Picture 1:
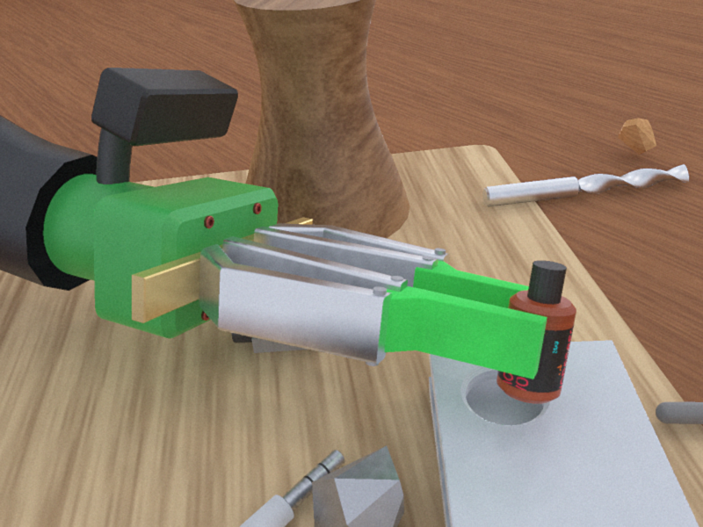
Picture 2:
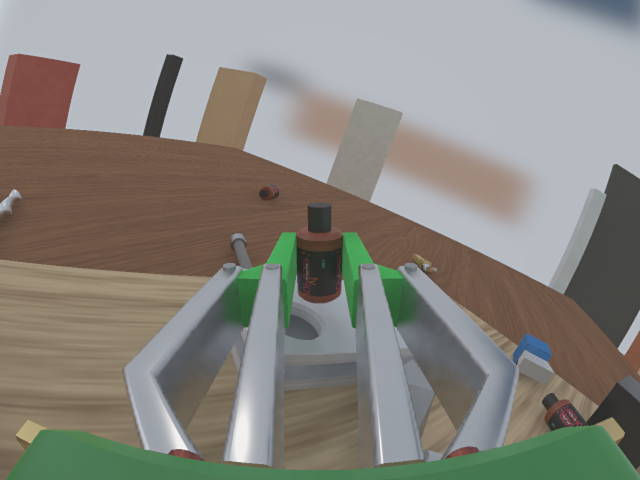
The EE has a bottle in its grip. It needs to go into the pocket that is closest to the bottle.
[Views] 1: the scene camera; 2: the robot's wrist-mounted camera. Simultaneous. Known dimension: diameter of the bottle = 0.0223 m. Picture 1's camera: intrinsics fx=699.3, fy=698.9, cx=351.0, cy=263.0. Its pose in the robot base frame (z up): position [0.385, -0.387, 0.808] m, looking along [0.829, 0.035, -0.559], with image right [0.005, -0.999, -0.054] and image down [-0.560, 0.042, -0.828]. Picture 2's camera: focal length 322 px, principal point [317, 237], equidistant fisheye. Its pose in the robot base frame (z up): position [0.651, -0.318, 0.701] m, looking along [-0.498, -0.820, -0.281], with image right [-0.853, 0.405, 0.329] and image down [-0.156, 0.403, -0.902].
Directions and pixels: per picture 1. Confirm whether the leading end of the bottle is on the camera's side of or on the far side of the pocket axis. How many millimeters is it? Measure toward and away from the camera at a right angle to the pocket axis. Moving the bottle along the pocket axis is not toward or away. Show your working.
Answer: Picture 1: leading end at [527, 391], pocket at [505, 392]
Picture 2: leading end at [319, 295], pocket at [295, 318]
Let g be the gap along the axis, d the offset away from picture 1's camera, and s the offset to the right in picture 1
s ≈ 7.8 mm
In picture 1 it looks 1.5 mm out along the axis: 0.72 g + 0.7 d - 0.01 s = 1.5
In picture 2 it looks 15.8 mm out along the axis: 0.85 g - 0.16 d + 0.49 s = 15.8
Solving: g = 12.2 mm, d = -10.3 mm
Final answer: camera's side, 10.3 mm

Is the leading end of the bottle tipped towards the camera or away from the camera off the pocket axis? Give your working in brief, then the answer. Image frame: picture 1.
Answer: Leading end at [527, 391]
30 mm back along its center line: [541, 311]
If it were straight, that would be at [535, 325]
The difference has a component of 17.9 px away from the camera
At about 1.84 px/mm, that's 17.9 / 1.84 = 9.7 mm
Its tail end leans asin(9.7 / 30) = 19° that way, so its leading end points towards the camera
Final answer: towards

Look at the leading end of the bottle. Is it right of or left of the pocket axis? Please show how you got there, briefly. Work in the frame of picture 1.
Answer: Leading end at [527, 391], pocket at [505, 392]
Gap along the axis ≈ 12.0 mm
Pushed straight in, it lands at [524, 415]
Its miss has a component of 21.8 px right
Scale that way ≈ 2.79 px/mm
Offset = 21.8 / 2.79 = 7.8 mm
Final answer: right

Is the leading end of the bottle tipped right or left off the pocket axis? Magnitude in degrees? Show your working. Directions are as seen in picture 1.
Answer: Leading end at [527, 391]
30 mm back along its center line: [541, 311]
If it were straight, that would be at [535, 325]
The difference has a component of 5.2 px right
At about 3.09 px/mm, that's 5.2 / 3.09 = 1.7 mm
Its tail end leans asin(1.7 / 30) = 3° that way, so its leading end points left
Final answer: left, 3°
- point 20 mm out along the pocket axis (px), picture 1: [508, 352]
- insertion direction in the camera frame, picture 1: [0.05, 0.83, 0.56]
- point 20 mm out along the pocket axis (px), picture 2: [308, 285]
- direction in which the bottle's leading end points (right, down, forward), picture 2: [0.00, 0.95, 0.30]
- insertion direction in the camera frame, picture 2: [-0.33, 0.90, 0.28]
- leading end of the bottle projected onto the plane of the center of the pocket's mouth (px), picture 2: [311, 313]

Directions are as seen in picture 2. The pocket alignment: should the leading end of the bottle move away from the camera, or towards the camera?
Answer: towards

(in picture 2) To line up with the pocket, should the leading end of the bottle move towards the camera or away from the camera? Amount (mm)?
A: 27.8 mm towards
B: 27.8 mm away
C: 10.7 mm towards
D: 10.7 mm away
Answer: C

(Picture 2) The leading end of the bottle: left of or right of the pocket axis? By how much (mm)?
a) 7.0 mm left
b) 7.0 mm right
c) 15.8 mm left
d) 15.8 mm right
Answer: b

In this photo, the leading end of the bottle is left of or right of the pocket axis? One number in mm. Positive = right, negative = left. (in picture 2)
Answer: 7.0
